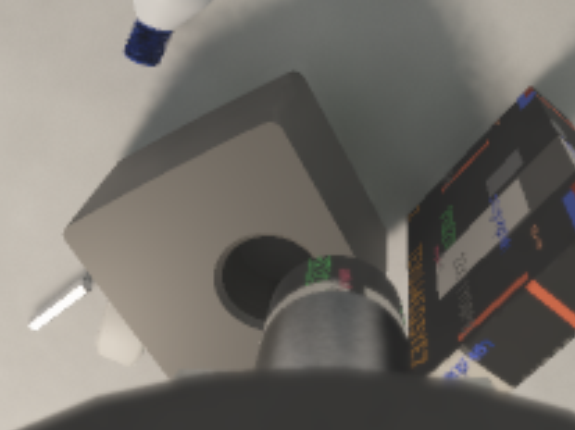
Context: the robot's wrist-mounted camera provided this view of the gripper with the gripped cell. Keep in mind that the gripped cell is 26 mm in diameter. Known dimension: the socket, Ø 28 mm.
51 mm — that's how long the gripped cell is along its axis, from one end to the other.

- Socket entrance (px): (270, 284)
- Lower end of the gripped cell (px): (335, 318)
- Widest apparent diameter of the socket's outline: 101 px
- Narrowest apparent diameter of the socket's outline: 85 px
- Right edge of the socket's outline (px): (320, 294)
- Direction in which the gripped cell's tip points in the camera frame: [-0.02, -0.43, 0.90]
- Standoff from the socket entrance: 53.7 mm
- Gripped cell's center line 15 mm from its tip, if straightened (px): (329, 366)
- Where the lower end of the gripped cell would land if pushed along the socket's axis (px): (351, 199)
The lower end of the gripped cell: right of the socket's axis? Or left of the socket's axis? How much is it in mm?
Right, 16.1 mm
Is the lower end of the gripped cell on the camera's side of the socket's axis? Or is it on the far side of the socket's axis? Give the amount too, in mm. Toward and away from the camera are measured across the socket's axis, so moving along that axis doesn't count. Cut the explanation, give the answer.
Camera's side, 30.3 mm
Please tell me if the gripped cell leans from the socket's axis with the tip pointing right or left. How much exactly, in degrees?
Left, 1 deg
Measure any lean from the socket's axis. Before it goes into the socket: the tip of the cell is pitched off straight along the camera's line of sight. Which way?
Away from the lens
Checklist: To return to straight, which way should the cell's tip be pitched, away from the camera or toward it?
The tip should be pitched 12° toward the camera.
